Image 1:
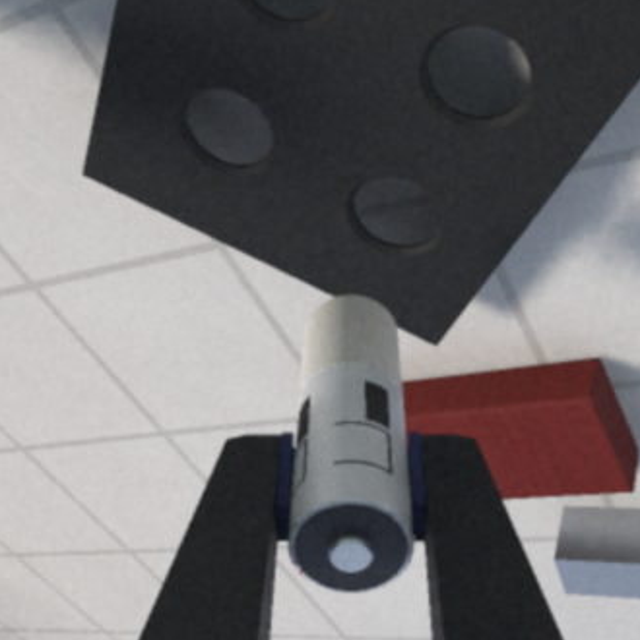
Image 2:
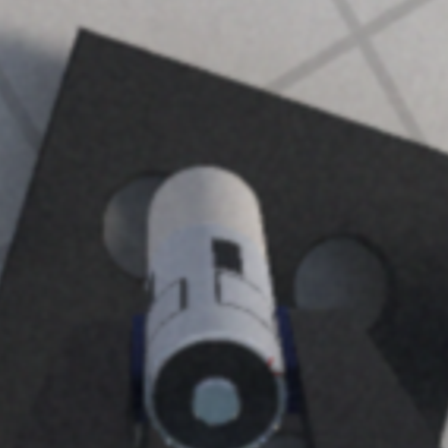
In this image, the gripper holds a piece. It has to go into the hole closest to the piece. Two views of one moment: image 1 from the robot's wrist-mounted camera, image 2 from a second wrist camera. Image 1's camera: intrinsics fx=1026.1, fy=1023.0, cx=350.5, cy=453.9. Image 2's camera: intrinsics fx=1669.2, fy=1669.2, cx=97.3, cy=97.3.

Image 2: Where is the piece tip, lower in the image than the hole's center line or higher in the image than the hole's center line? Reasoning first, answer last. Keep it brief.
Tip at [204, 218], hole at [154, 228]
Gap along the axis ≈ 25.6 mm
Pushed straight in, it lands at [156, 214]
Its miss has a component of 13.6 px toward the top of the picture
Scale that way ≈ 6.94 px/mm
Offset = 13.6 / 6.94 = 2.0 mm
Answer: Higher

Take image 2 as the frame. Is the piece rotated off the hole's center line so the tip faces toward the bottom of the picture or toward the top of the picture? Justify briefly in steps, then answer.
Tip at [204, 218]
50 mm back along its center line: [215, 397]
If it were straight, that would be at [339, 227]
The difference has a component of 171.1 px toward the bottom of the picture
At about 9.99 px/mm, that's 171.1 / 9.99 = 17.1 mm
Its back end leans asin(17.1 / 50) = 20° that way, so its tip points toward the top of the picture
Answer: Up

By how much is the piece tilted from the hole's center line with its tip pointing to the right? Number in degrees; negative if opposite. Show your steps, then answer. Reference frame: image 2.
Tip at [204, 218]
50 mm back along its center line: [215, 397]
If it were straight, that would be at [339, 227]
The difference has a component of 110.3 px to the left
At about 9.5 px/mm, that's 110.3 / 9.5 = 11.6 mm
Its back end leans asin(11.6 / 50) = 13° that way, so its tip points to the right
Answer: 13
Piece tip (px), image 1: [351, 336]
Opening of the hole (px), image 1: [394, 217]
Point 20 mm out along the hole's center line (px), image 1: [362, 302]
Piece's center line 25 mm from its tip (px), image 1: [351, 426]
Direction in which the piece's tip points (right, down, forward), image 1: [0.00, -0.58, 0.82]
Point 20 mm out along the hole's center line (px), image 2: [191, 232]
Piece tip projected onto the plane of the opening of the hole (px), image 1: [392, 226]

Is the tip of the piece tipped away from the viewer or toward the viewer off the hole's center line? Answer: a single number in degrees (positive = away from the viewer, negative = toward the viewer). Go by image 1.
23
